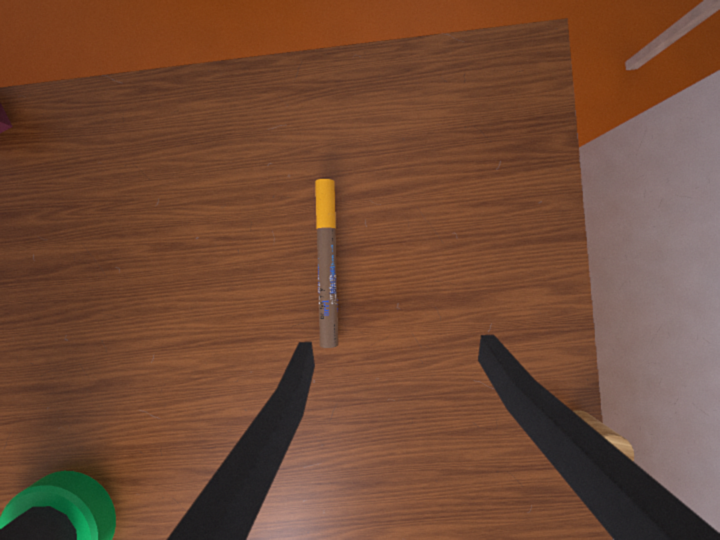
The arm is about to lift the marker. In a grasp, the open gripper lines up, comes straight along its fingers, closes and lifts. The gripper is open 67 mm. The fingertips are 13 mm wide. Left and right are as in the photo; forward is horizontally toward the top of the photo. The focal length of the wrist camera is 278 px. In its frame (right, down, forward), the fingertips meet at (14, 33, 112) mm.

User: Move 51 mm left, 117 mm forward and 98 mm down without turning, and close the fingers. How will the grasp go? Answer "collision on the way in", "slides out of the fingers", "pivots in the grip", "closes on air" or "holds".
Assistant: closes on air
